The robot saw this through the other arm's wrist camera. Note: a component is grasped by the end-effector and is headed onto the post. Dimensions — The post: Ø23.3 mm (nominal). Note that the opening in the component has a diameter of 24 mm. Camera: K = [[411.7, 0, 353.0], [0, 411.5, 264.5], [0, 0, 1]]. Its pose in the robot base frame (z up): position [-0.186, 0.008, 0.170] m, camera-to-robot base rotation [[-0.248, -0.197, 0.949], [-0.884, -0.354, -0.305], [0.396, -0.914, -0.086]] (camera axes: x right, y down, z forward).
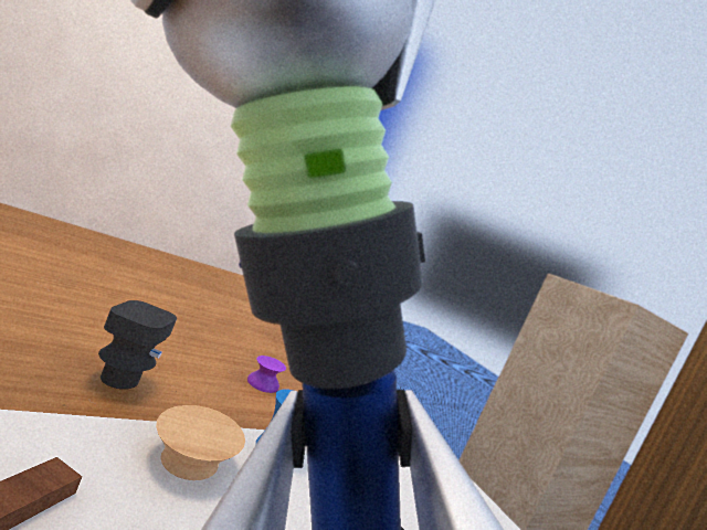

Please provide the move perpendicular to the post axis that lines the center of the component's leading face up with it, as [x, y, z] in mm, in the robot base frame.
[2.5, -0.6, 0.1]
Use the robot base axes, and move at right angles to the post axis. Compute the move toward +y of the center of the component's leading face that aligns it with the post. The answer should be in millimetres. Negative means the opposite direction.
-0.6
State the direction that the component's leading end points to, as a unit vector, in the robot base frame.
[0.00, -0.55, -0.84]
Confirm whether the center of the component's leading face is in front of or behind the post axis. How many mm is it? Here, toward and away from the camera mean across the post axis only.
2.6 mm in front
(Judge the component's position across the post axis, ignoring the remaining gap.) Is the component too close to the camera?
Yes.
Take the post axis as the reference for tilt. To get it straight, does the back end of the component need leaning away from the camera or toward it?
Away from the camera
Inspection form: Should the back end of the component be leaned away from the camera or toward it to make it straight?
The back end should be leaned 6° away from the camera.
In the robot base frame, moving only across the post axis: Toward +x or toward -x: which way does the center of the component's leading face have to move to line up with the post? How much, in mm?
2.5 mm +x
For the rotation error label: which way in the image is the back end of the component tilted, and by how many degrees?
Left, 6°
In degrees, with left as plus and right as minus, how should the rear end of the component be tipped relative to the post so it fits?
-6°
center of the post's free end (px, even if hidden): [348, 368]
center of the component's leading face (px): [348, 356]
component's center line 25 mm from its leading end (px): [330, 256]
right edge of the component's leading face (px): [406, 347]
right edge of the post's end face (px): [387, 366]
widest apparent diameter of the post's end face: 78 px
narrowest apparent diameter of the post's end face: 31 px
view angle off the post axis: 68°
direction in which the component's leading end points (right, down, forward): [0.15, 0.96, 0.24]
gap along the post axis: 4.0 mm
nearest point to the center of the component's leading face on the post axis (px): [348, 352]
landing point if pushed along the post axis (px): [348, 372]
